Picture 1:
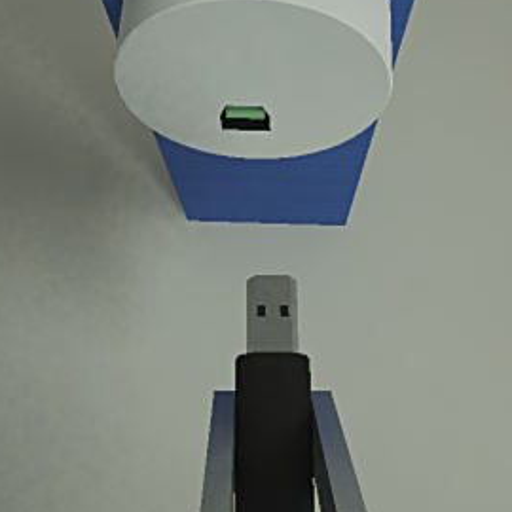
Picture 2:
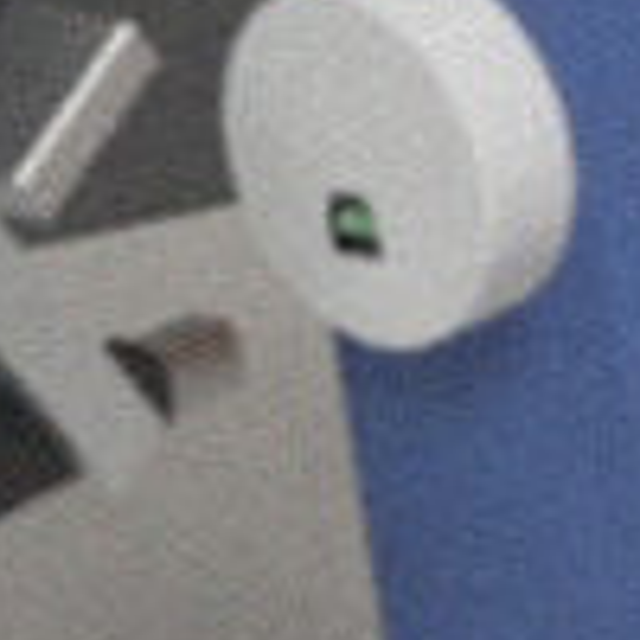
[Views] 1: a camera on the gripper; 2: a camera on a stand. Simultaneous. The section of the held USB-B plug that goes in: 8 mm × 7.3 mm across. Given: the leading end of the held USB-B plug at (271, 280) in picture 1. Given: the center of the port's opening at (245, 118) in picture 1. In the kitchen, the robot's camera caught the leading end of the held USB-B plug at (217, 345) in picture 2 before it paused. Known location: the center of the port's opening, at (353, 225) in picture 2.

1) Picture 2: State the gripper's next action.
Swing the held USB-B plug's back end 3 degrees further from the camera, pivoting on its tip. Twist it 3 degrees anticlockwise, as seen from its back end. Move the held USB-B plug 6.0 mm toward the top of the picture and 3.3 mm further from the camera. Then guide it straight in.
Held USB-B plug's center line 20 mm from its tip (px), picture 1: (273, 411)
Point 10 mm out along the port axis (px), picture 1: (241, 172)
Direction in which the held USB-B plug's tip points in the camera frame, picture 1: [0.00, -0.95, 0.32]
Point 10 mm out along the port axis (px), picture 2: (289, 253)
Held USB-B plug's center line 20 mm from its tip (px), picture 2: (86, 412)
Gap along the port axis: 26.9 mm
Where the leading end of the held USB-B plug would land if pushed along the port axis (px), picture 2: (391, 265)
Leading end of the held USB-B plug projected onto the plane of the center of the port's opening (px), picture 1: (277, 132)
